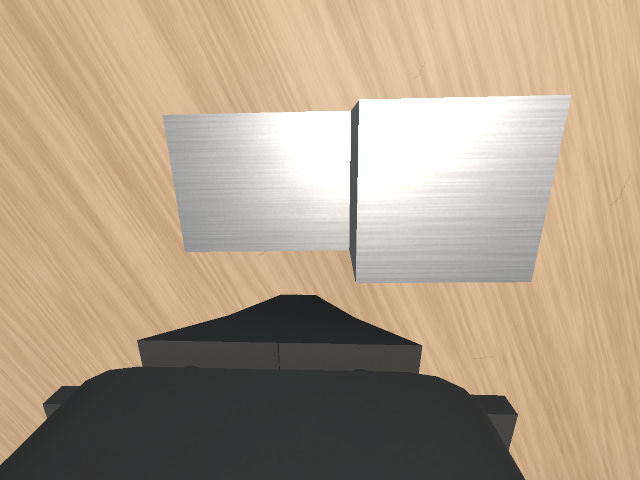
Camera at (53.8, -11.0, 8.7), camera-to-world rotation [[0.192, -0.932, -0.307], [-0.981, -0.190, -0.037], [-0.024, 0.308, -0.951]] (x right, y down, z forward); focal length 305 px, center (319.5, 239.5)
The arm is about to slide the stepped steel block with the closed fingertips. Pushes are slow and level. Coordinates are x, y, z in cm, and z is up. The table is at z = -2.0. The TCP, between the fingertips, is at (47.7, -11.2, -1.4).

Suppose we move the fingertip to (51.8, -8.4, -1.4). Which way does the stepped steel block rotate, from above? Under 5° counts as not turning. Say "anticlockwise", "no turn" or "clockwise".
clockwise

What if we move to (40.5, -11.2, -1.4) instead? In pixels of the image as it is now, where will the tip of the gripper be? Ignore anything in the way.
(271, 449)
